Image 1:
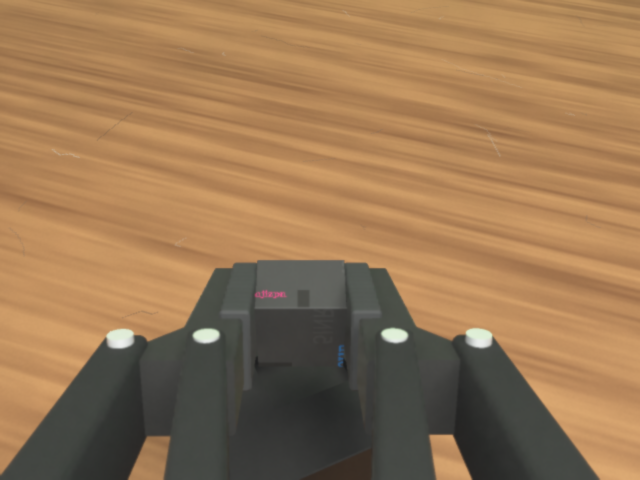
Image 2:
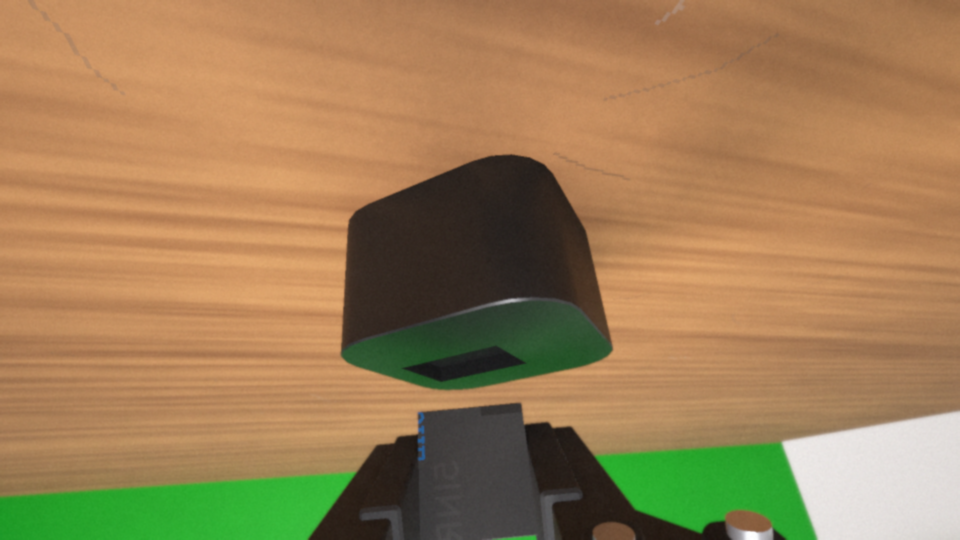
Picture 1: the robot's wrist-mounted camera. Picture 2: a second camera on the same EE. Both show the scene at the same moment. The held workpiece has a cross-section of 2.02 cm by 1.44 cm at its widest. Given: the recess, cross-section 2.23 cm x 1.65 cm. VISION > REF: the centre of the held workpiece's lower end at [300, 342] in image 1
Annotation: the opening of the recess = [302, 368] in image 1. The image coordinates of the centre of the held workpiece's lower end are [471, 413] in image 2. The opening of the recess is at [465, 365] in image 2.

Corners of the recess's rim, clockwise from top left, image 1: [250, 358], [327, 330], [355, 377], [274, 409]
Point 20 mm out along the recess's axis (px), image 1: [302, 319]
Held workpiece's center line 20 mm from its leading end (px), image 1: [300, 289]
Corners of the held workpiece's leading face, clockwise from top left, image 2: [417, 411], [521, 402], [519, 415], [428, 423]
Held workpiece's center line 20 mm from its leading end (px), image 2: [479, 523]
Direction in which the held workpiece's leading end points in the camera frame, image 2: [-0.08, -0.88, 0.46]
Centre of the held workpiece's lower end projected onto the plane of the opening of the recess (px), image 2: [468, 366]
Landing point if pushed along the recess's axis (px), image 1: [300, 365]

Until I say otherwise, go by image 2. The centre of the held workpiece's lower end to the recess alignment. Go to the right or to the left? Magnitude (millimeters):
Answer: Left, 0.5 mm

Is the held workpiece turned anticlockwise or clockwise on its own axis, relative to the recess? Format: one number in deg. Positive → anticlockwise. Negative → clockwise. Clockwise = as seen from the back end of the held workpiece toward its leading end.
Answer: -24

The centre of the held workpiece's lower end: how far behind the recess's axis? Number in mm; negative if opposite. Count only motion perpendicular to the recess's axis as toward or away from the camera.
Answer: +0.7
